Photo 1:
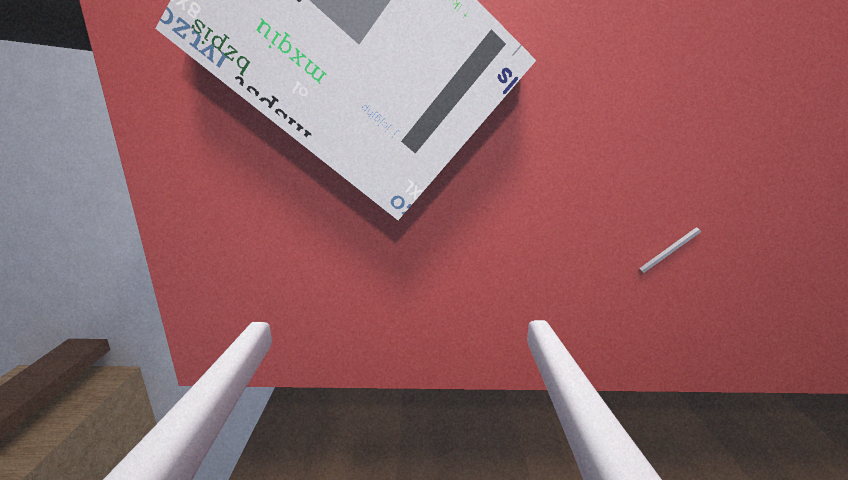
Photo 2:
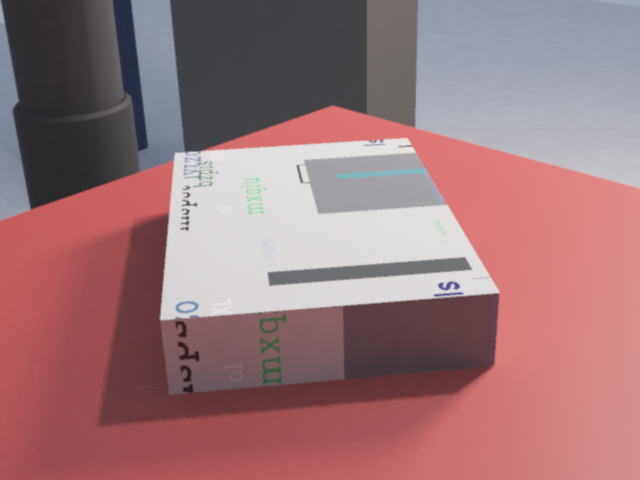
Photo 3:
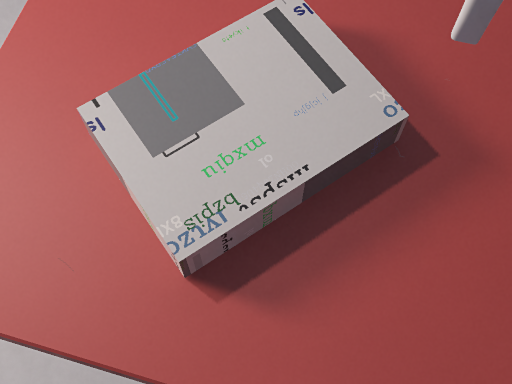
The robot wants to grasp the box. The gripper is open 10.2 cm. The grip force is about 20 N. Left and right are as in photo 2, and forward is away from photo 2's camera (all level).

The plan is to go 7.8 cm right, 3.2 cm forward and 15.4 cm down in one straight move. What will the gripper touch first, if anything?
The box
